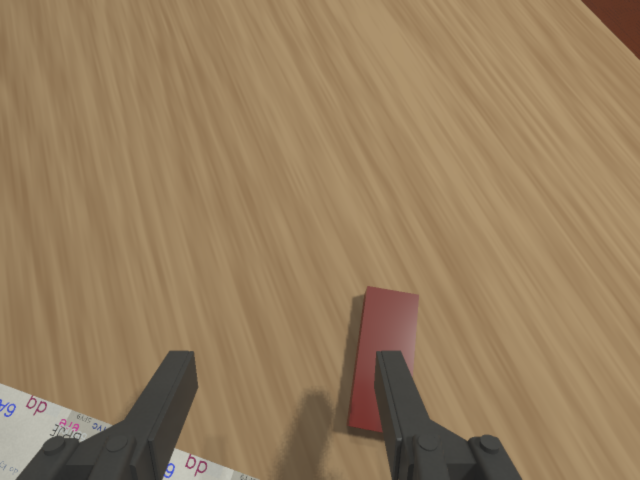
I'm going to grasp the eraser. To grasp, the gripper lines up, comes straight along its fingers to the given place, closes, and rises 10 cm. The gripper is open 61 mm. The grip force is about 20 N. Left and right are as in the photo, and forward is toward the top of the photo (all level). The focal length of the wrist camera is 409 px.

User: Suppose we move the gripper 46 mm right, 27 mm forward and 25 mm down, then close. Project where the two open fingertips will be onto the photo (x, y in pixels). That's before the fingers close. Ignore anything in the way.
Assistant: (329, 311) and (471, 311)

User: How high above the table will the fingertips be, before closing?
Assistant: 23 mm

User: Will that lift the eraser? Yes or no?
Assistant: No
